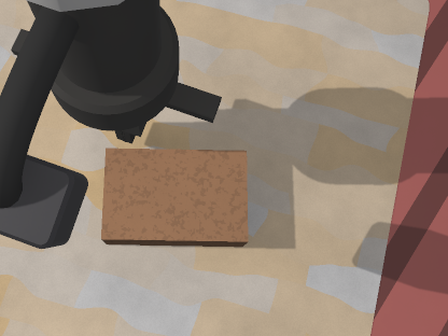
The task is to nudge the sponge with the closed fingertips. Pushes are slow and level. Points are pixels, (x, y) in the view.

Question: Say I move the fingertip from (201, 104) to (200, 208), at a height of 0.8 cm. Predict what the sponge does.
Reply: It slides, and turns clockwise by about 35° (seen from above).
